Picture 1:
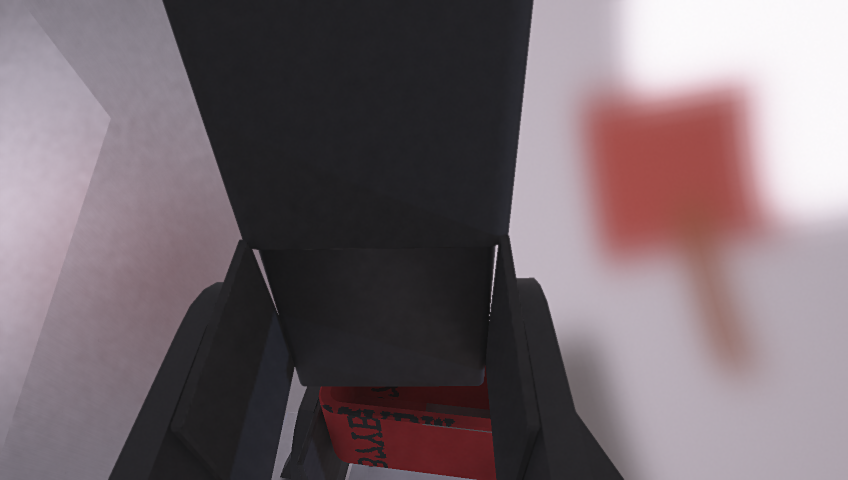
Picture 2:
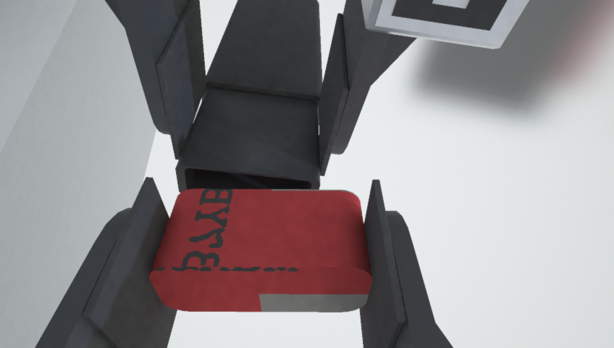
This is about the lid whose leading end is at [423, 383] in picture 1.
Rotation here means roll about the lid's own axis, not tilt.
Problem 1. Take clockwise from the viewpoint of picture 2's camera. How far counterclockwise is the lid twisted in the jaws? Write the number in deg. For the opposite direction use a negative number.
-0.1
